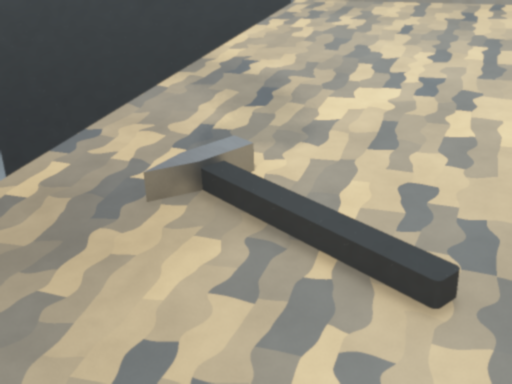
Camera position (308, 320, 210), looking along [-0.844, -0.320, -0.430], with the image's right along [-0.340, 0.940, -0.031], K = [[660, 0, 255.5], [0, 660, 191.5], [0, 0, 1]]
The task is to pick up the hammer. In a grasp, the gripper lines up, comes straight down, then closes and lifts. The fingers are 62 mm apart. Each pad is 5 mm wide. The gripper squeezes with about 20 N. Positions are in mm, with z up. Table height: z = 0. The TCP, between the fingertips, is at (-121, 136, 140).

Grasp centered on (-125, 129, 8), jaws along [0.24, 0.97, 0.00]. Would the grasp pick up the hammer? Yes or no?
Yes
